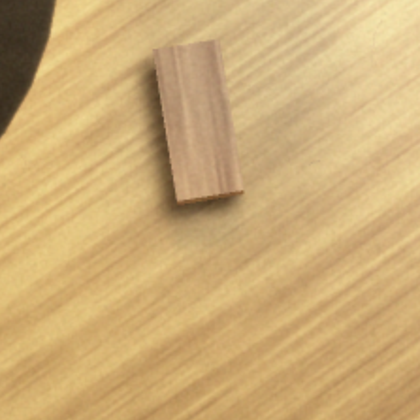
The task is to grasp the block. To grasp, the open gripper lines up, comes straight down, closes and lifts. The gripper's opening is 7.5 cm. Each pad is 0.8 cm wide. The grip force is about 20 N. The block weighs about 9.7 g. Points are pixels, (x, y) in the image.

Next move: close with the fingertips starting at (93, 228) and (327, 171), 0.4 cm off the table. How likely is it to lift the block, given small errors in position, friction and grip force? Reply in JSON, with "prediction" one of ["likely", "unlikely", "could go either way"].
{"prediction": "could go either way"}
